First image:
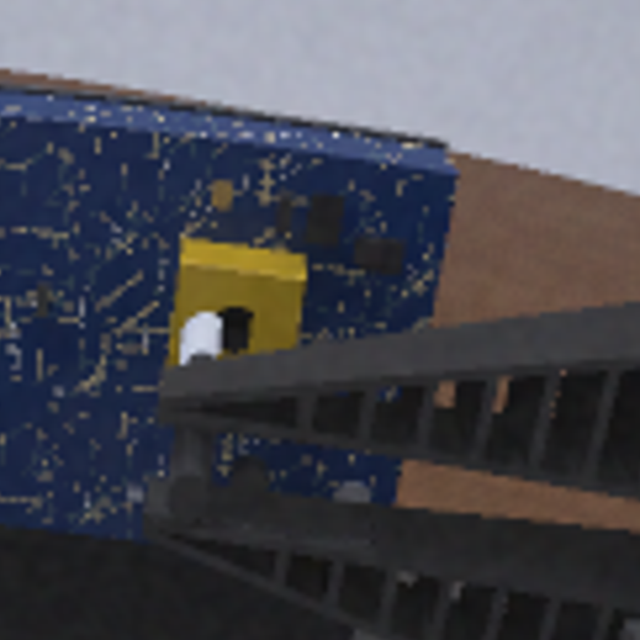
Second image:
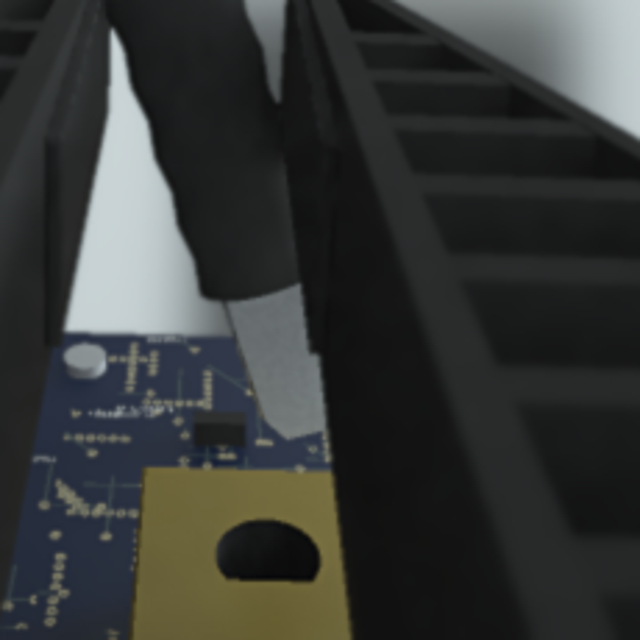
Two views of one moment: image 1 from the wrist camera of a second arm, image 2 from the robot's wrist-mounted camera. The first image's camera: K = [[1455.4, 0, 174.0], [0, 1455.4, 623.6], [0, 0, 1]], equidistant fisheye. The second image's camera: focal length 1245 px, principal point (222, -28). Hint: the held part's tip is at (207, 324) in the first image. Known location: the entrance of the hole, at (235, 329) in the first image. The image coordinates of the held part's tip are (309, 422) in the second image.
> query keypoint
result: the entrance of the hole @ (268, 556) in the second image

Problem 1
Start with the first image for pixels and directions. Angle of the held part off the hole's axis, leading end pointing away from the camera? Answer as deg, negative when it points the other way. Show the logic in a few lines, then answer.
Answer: If it were straight, the held part would be seen about 18° from end-on
It's seen about 37° from end-on
Its rear end leans 37 - 18 = 19° further from the camera, so its leading end points nearer to the camera
Answer: -19
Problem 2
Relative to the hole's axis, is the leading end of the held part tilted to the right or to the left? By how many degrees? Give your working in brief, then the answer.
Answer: Leading end at (207, 324)
30 mm back along its center line: (194, 435)
If it were straight, that would be at (203, 383)
The difference has a component of 7.3 px to the left
At about 6.35 px/mm, that's 7.3 / 6.35 = 1.1 mm
Its rear end leans asin(1.1 / 30) = 2° that way, so its leading end points to the right
Answer: 2 degrees right
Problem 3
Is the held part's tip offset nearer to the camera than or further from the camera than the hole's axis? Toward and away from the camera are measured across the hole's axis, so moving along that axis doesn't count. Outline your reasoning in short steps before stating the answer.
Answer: The first image: leading end at (207, 324), hole at (235, 329)
The second image: leading end at (309, 422), hole at (268, 556)
Let g be the gap along the axis, d the offset away from the first image's camera, and s the offset to the right in the first image
s ≈ -5.1 mm
In the first image it looks -0.9 mm out along the axis: 0.31 g + 0.95 d + 0.03 s = -0.9
In the second image it looks 11.0 mm out along the axis: 0.75 g - 0.12 d - 0.65 s = 11.0
Solving: g = 9.6 mm, d = -3.9 mm
Answer: Nearer
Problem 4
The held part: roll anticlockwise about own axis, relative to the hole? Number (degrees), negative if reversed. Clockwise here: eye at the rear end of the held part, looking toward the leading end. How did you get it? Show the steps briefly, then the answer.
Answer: Across its leading end, its midline runs from (195, 322) to (218, 325)
Matched to the hole, that would run from (195, 322) to (218, 325)
So it's rolled about 0°
Answer: 0
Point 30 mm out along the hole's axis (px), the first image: (234, 386)
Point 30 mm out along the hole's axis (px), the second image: (287, 246)
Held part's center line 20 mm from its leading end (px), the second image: (247, 227)
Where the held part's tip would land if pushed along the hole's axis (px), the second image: (303, 513)
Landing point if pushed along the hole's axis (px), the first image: (208, 308)
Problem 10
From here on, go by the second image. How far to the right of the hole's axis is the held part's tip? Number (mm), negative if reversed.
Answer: 2.8
